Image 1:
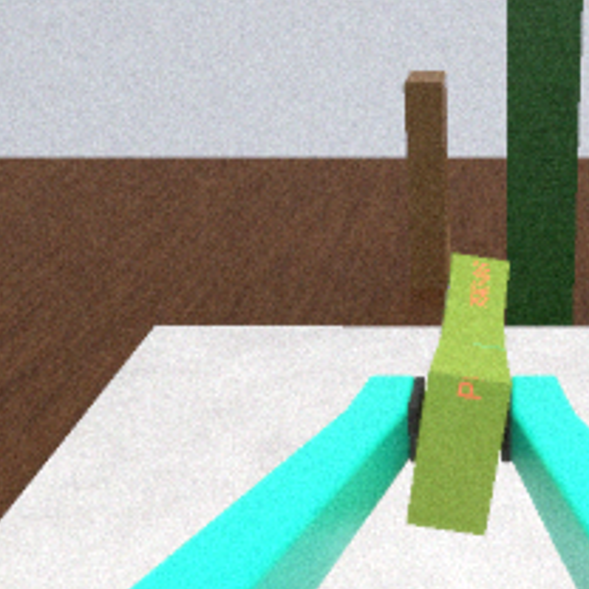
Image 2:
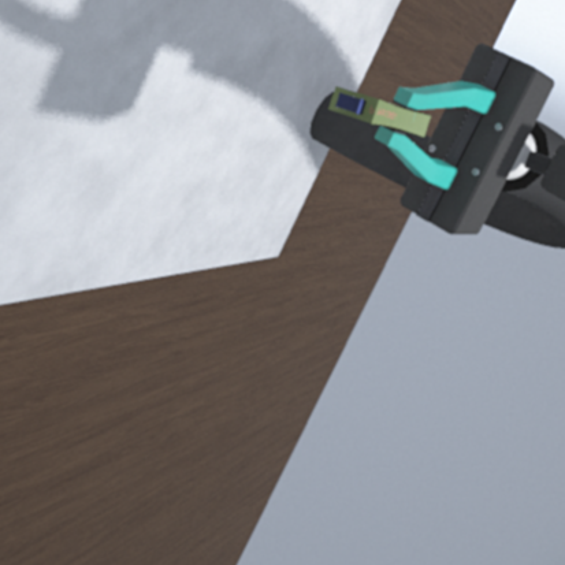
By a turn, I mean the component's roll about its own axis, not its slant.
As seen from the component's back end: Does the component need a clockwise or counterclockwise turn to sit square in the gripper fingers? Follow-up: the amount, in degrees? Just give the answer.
counterclockwise, 9°

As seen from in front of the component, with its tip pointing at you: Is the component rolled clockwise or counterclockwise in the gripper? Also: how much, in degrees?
counterclockwise, 9°

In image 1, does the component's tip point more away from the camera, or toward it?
away

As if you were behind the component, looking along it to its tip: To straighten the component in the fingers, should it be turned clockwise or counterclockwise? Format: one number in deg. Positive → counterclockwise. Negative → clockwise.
9
